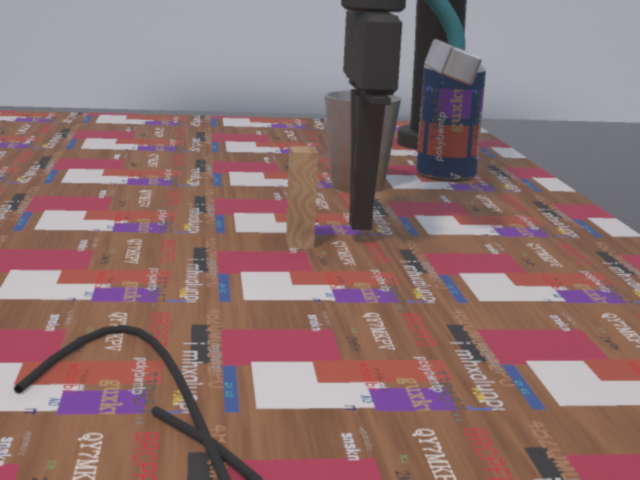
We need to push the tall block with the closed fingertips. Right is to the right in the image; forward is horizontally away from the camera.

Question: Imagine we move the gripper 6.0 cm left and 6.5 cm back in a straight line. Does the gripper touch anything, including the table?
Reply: Yes
